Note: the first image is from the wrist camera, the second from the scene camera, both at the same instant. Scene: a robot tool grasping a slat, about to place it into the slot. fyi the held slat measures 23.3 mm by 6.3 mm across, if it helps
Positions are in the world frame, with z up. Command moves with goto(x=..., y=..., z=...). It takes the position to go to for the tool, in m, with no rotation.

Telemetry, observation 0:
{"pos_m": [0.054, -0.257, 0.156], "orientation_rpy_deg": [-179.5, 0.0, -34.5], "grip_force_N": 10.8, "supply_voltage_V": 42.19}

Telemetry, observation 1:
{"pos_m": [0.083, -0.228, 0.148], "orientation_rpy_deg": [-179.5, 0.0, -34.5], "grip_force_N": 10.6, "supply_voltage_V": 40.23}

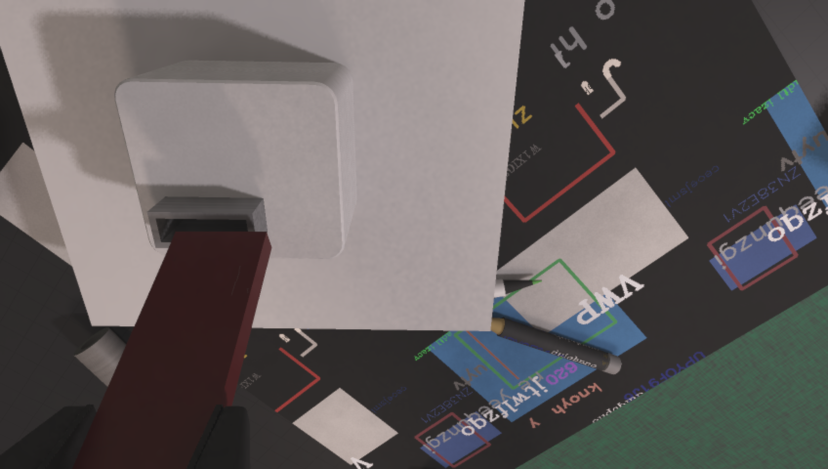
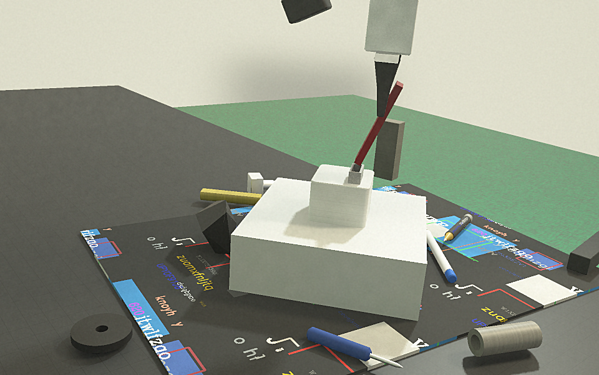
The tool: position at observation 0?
[0.054, -0.257, 0.156]
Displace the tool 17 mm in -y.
goto(x=0.083, y=-0.245, z=0.148)
